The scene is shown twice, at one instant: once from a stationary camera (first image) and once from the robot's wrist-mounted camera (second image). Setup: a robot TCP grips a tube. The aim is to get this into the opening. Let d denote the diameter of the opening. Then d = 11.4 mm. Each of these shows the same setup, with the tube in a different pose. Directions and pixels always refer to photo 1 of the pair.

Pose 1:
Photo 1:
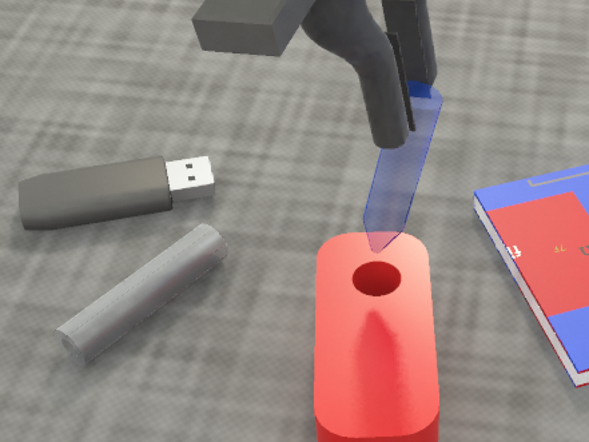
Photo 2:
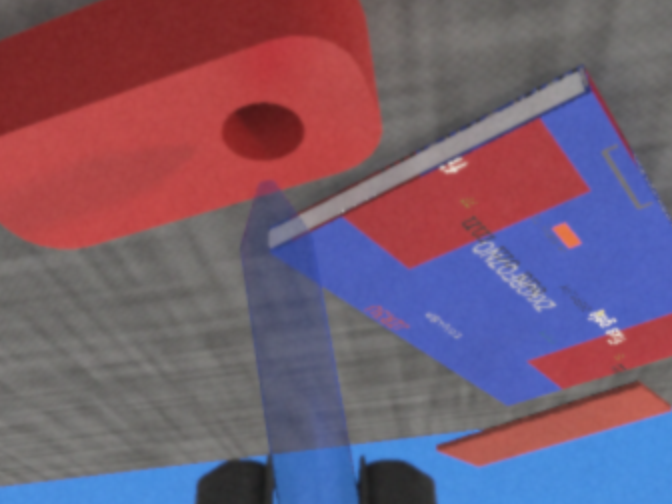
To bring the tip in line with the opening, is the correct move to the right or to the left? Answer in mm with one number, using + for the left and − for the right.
0.0
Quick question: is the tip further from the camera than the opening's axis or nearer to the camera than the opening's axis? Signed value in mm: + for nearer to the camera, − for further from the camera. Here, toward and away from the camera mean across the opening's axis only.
-0.2
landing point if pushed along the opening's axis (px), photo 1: (376, 277)
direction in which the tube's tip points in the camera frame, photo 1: [-0.25, 0.67, 0.70]

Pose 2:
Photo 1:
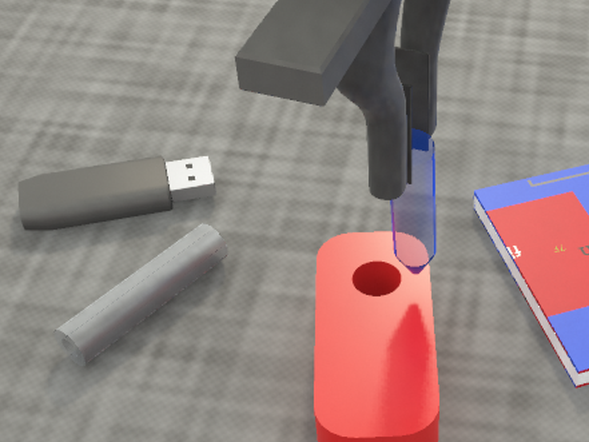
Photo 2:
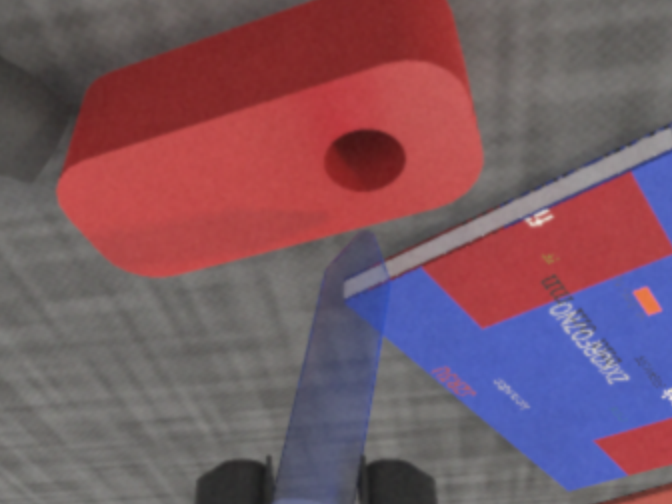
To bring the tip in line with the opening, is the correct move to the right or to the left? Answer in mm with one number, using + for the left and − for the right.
8.9
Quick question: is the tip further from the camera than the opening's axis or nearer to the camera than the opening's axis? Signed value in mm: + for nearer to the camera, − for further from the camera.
2.6
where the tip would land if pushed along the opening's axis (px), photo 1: (415, 286)
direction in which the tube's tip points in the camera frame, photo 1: [0.00, 0.51, 0.86]

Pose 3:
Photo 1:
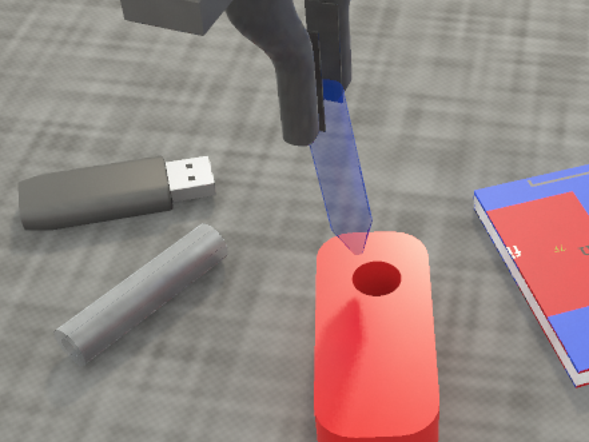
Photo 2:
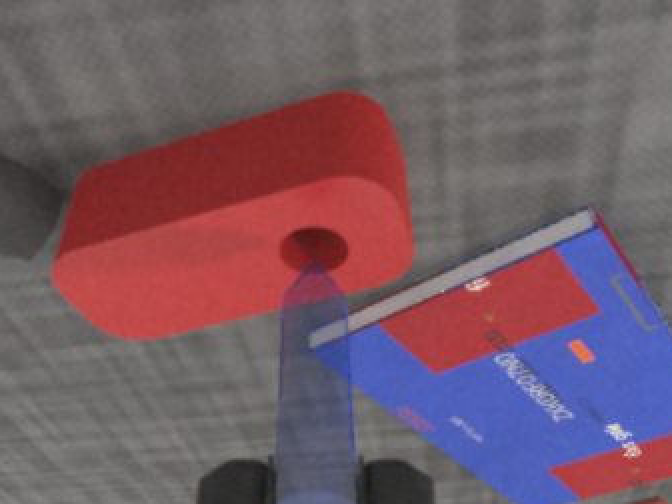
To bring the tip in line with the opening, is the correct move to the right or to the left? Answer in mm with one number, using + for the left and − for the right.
-4.0
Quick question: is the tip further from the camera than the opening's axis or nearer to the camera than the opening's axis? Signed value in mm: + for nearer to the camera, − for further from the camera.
-1.6
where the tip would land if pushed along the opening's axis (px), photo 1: (359, 274)
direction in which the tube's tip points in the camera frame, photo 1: [0.12, 0.70, 0.71]

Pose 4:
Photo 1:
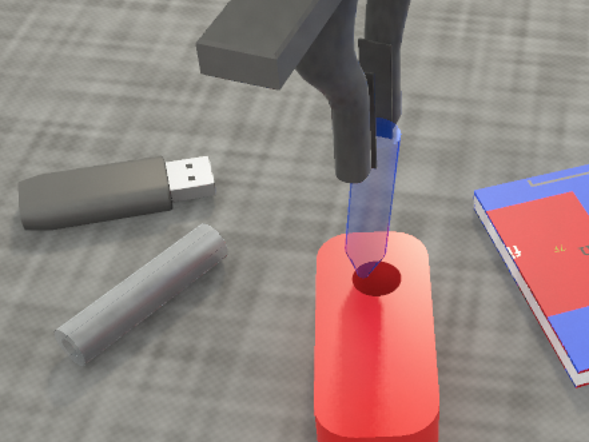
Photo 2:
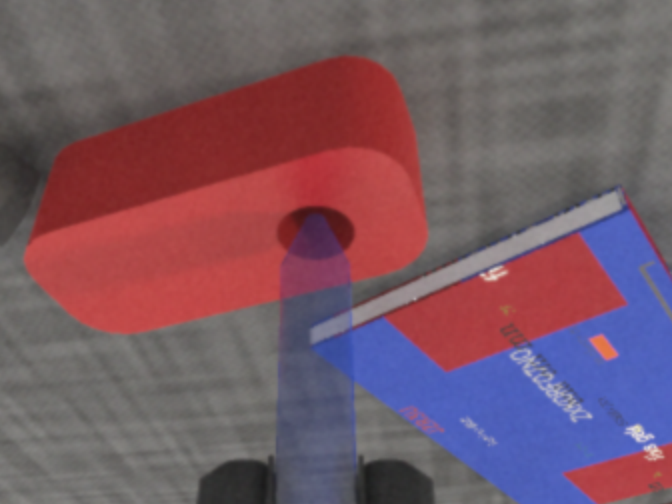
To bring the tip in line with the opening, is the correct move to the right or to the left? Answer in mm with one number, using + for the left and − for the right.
-3.1
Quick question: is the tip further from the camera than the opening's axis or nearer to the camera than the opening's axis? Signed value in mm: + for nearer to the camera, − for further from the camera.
-1.2
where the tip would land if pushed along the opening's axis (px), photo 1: (363, 275)
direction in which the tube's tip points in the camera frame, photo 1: [-0.13, 0.64, 0.76]

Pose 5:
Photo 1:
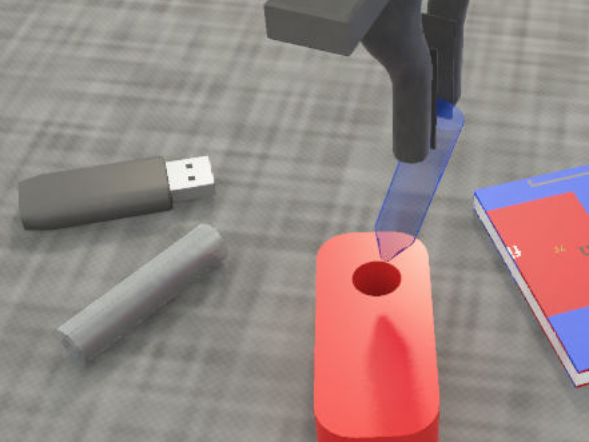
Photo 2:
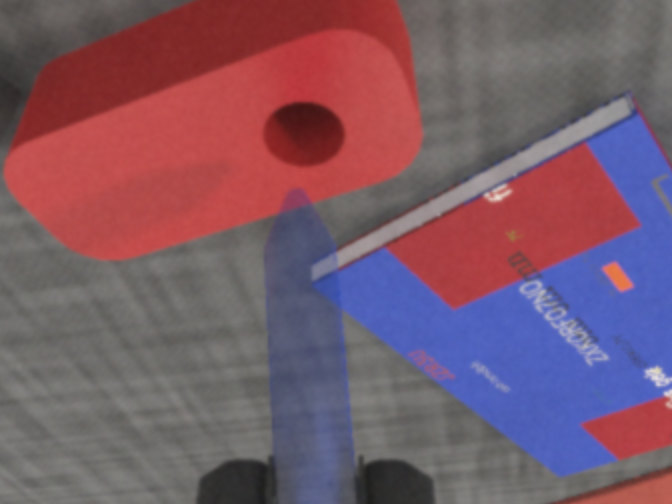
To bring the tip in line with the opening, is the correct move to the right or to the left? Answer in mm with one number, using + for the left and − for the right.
2.0
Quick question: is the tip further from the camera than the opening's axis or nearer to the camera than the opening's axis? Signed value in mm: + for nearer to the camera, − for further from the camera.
2.0
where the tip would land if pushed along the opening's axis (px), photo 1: (385, 284)
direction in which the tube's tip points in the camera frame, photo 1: [-0.30, 0.62, 0.73]

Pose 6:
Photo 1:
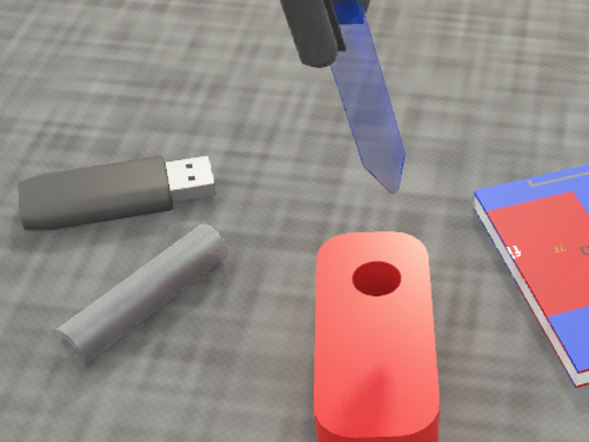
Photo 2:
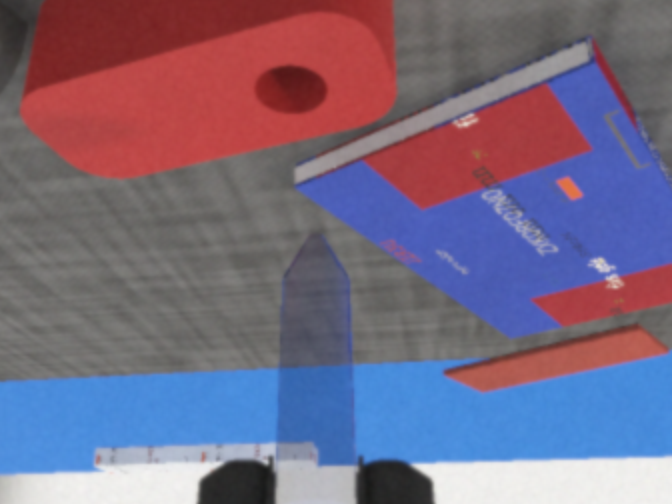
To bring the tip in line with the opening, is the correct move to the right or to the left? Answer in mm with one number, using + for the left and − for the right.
4.2
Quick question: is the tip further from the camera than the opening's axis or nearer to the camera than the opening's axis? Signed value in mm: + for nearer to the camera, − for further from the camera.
-2.8
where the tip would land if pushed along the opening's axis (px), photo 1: (394, 269)
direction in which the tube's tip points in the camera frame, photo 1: [0.21, 0.71, 0.67]
